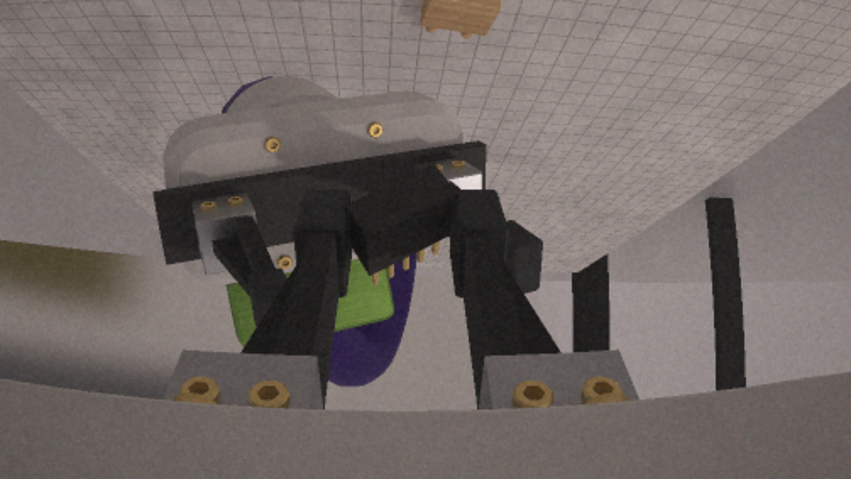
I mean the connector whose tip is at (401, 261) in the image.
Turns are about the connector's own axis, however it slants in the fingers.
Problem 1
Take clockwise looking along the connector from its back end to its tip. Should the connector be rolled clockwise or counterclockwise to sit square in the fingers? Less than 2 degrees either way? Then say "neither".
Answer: clockwise
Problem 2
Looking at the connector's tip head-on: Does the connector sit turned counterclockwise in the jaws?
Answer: no
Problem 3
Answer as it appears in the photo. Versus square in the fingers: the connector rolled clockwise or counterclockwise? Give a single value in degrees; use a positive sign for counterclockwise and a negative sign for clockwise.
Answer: 30
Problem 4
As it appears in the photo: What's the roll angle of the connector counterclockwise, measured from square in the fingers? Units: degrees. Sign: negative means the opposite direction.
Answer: 30
